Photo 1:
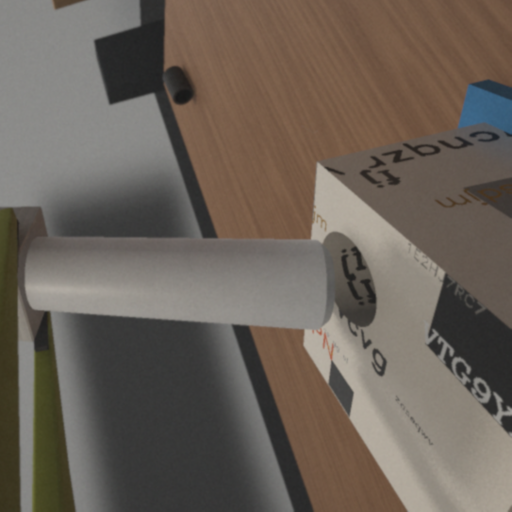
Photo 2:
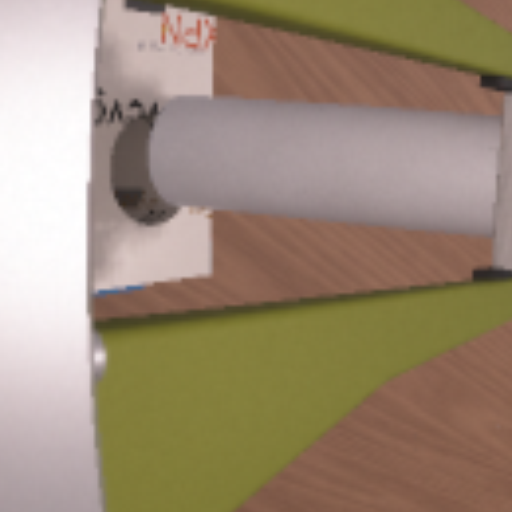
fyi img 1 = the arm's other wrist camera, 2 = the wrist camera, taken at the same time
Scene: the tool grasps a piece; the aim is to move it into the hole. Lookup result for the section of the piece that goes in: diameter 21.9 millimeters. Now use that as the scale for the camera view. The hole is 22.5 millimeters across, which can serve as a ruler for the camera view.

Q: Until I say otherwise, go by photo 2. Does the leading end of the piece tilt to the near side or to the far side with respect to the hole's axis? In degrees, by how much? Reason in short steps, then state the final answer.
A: If it were straight, the piece would be seen about 39° from end-on
It's seen about 56° from end-on
Its rear end leans 56 - 39 = 17° to the far side, so its leading end points to the near side
=> 17 deg to the near side

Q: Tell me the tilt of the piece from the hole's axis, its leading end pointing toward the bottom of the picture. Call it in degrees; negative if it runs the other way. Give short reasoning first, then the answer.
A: Leading end at (171, 149)
50 mm back along its center line: (392, 167)
If it were straight, that would be at (351, 147)
The difference has a component of 19.9 px toward the bottom of the picture
At about 5.68 px/mm, that's 19.9 / 5.68 = 3.5 mm
Its rear end leans asin(3.5 / 50) = 4° that way, so its leading end points toward the top of the picture
=> -4

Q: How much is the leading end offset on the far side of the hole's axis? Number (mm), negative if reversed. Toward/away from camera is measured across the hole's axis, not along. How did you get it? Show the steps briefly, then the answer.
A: Photo 2: leading end at (171, 149), hole at (152, 169)
Photo 1: leading end at (325, 284), hole at (346, 278)
Let g be the gap along the axis, d the offset away from photo 2's camera, and s the offset downward in photo 2
s ≈ -3.9 mm
In photo 2 it looks 4.0 mm out along the axis: 0.61 g + 0.79 d + 0.01 s = 4.0
In photo 1 it looks 4.5 mm out along the axis: 0.92 g + 0.27 d - 0.28 s = 4.5
Solving: g = 2.8 mm, d = 2.9 mm
=> 2.9

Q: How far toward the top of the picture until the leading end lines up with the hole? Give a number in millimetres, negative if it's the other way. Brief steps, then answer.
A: Leading end at (171, 149), hole at (152, 169)
Gap along the axis ≈ 2.8 mm
Pushed straight in, it lands at (163, 149)
Its miss has a component of 19.3 px toward the top of the picture
Scale that way ≈ 5.02 px/mm
Offset = 19.3 / 5.02 = 3.8 mm
=> -3.8
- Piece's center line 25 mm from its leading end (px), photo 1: (214, 280)
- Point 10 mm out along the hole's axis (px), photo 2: (182, 169)
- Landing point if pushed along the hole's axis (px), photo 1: (338, 282)
